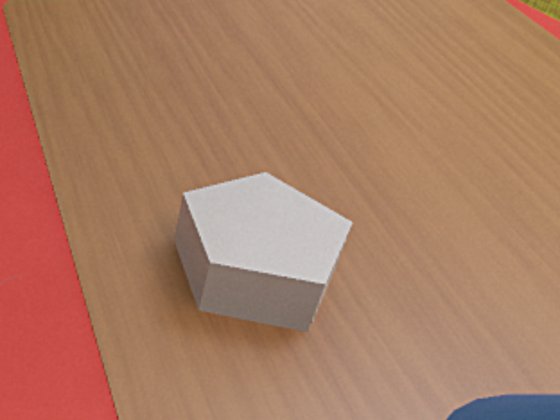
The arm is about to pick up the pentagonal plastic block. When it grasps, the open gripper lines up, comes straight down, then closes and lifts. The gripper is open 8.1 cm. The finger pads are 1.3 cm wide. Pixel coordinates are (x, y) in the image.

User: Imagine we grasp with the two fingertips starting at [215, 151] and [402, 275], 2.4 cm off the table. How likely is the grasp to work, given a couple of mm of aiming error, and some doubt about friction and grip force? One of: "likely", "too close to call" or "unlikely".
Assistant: too close to call
